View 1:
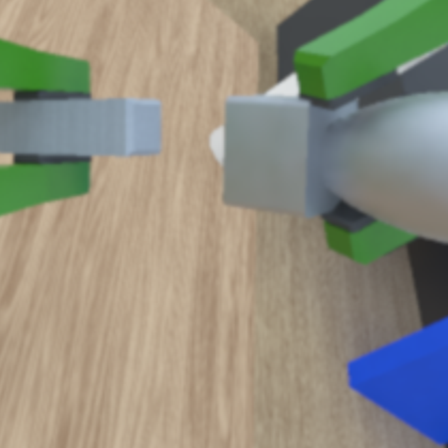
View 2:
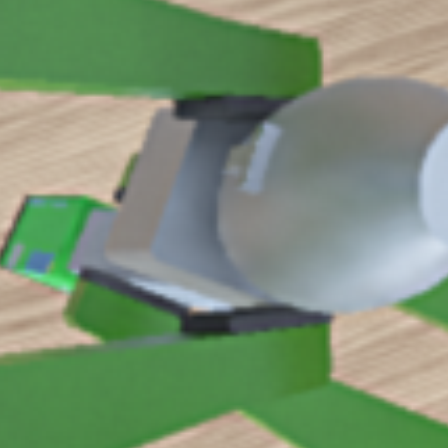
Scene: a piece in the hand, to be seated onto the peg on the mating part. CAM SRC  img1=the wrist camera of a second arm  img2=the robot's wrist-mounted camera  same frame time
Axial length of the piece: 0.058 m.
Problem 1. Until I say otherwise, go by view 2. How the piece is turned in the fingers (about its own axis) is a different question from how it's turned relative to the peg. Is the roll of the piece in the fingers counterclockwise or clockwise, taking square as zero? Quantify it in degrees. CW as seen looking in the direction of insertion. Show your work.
Across its leading end, its midline runs from [175, 286] to [229, 135]
Square in the fingers, that would run from [206, 290] to [199, 129]
So it's rolled about 23° clockwise
=> Clockwise, 23 degrees

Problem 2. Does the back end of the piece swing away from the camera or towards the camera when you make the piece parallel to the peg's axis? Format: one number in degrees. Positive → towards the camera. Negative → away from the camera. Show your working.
If it were straight, the piece would be seen about 17° from end-on
It's seen about 21° from end-on
Its back end leans 21 - 17 = 4° away from the camera, so its leading end points towards the camera
=> 4

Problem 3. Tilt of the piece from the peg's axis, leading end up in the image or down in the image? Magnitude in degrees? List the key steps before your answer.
Leading end at [202, 210]
50 mm back along its center line: [418, 187]
If it were straight, that would be at [382, 211]
The difference has a component of 27.4 px up in the image
At about 11.58 px/mm, that's 27.4 / 11.58 = 2.4 mm
Its back end leans asin(2.4 / 50) = 3° that way, so its leading end points down in the image
=> Down, 3 degrees

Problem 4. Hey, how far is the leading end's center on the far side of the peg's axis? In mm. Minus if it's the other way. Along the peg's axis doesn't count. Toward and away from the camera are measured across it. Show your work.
View 2: leading end at [202, 210], peg at [214, 263]
View 1: leading end at [251, 147], peg at [147, 127]
Let g be the gap along the axis, d the offset away from view 2's camera, and s the offset downward in view 2
s ≈ -6.4 mm
In view 2 it looks -2.1 mm out along the axis: 0.31 g + 0.95 d + 0.05 s = -2.1
In view 1 it looks 18.7 mm out along the axis: 0.8 g - 0.57 d - 0.2 s = 18.7
Solving: g = 16.6 mm, d = -7.3 mm
=> -7.3
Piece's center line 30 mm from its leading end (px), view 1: [417, 163]
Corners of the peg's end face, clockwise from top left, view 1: [133, 103], [161, 104], [161, 149], [133, 151]
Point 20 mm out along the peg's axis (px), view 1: [243, 127]
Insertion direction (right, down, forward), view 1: [-0.84, 0.01, 0.55]
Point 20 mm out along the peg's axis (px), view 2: [268, 269]
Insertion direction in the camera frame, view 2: [-0.49, 0.00, 0.87]
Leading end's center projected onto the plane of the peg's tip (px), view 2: [162, 209]
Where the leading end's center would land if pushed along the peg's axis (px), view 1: [175, 146]
